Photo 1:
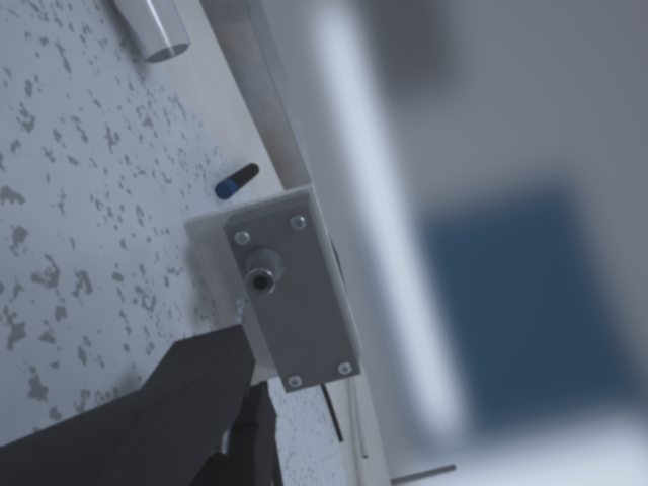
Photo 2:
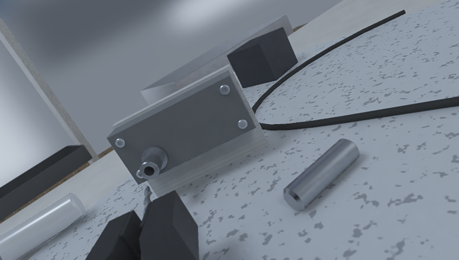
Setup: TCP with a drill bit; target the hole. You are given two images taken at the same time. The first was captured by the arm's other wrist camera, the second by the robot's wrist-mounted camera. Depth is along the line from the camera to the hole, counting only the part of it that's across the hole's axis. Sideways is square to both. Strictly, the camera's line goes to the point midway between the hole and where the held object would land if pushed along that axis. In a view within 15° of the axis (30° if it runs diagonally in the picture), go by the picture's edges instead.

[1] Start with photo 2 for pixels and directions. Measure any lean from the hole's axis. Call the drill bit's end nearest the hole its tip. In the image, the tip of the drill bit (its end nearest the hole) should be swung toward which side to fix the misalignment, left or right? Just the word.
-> right

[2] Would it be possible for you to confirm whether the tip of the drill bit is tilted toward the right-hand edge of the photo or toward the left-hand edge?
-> It is tilted toward the left-hand edge.

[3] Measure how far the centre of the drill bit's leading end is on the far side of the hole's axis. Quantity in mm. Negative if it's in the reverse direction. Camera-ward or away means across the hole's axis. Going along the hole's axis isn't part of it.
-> 2.7

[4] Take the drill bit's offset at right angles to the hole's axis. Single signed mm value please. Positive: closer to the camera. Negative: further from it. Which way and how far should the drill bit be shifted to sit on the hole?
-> 2.7

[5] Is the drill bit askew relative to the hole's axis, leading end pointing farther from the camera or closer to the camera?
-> farther

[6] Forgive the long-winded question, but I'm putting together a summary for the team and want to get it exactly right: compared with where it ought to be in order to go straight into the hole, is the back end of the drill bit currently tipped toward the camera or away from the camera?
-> Toward

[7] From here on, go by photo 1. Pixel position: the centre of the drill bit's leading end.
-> (242, 300)

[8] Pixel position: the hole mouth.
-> (260, 282)

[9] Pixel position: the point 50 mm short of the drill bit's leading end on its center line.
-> (220, 441)

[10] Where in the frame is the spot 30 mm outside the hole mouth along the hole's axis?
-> (246, 327)

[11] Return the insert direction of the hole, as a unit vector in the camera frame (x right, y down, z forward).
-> [-0.03, -0.33, 0.94]

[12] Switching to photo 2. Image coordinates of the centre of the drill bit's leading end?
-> (148, 189)

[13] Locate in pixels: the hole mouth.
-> (149, 171)

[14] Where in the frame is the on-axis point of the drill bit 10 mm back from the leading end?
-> (148, 199)

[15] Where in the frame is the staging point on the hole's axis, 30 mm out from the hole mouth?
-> (134, 203)

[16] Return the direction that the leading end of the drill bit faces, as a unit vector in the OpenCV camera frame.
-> [-0.22, -0.24, 0.94]

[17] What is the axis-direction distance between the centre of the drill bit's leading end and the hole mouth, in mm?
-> 11.6 mm

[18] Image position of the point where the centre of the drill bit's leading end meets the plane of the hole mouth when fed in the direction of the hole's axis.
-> (153, 177)

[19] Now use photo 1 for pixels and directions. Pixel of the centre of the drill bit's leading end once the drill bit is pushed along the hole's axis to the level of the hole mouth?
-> (248, 285)
